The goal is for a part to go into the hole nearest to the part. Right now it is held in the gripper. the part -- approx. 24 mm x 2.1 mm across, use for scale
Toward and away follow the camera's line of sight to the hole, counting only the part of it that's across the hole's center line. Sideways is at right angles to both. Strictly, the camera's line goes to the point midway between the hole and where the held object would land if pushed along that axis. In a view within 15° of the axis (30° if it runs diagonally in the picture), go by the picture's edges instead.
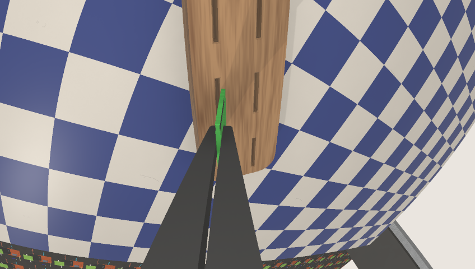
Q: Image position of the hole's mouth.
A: (218, 99)

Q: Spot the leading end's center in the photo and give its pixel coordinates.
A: (223, 108)

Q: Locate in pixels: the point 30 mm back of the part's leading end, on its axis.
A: (219, 144)

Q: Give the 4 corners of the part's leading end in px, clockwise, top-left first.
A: (221, 88), (225, 88), (226, 126), (222, 126)

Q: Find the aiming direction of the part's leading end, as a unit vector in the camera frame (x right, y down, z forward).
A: [0.02, -0.61, 0.79]

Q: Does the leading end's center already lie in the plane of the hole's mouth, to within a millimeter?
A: yes

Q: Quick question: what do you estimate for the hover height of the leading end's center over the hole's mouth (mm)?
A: 0.5 mm

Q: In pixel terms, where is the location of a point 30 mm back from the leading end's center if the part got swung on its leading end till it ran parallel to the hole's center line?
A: (243, 142)

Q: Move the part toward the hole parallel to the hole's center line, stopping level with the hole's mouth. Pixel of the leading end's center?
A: (223, 108)

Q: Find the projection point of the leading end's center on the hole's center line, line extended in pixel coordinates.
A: (218, 100)

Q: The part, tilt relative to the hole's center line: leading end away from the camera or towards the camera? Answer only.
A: away

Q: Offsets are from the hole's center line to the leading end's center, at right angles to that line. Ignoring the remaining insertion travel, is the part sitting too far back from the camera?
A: Yes.

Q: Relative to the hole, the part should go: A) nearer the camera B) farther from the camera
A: A

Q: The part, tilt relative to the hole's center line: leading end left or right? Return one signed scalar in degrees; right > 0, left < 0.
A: 19

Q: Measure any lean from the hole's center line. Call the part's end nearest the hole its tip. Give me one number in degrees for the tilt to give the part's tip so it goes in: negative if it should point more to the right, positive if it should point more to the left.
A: +19°

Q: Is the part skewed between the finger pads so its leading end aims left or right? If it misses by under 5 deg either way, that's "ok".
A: ok

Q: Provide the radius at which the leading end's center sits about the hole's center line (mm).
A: 6.1 mm

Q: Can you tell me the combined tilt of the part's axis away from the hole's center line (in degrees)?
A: 21 deg
